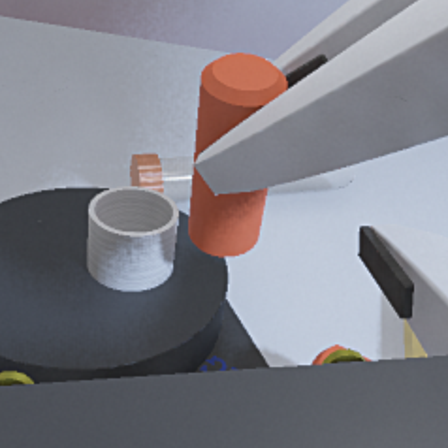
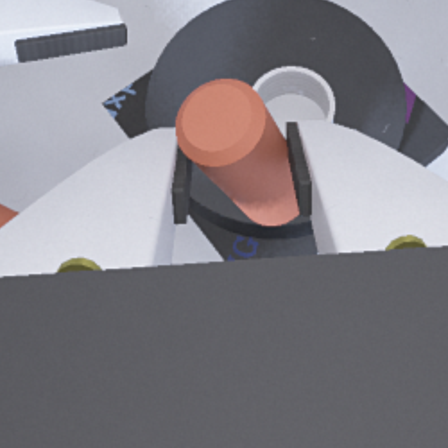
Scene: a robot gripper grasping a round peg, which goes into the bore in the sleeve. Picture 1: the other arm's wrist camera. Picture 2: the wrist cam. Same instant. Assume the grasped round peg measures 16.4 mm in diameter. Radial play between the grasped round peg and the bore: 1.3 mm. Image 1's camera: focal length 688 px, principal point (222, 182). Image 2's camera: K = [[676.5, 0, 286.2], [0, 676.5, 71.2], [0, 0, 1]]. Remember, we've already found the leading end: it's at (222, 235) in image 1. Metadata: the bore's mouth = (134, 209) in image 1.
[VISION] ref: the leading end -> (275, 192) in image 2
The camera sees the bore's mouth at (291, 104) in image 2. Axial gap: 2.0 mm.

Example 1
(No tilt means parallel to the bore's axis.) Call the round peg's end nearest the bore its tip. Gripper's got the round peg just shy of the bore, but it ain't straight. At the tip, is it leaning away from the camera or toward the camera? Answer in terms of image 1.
Away
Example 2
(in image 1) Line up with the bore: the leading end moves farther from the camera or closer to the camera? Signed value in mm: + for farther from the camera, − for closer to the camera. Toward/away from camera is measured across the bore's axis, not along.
+9.9
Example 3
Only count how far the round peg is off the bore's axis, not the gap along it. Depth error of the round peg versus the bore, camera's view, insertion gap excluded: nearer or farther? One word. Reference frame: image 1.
nearer
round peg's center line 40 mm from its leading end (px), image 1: (242, 93)
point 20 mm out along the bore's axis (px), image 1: (139, 136)
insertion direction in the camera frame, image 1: [-0.12, 0.85, 0.51]
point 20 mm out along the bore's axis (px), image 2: (291, 65)
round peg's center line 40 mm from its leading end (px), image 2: (225, 128)
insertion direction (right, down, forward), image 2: [0.00, 0.48, 0.88]
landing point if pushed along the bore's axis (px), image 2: (275, 195)
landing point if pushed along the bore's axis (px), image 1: (221, 243)
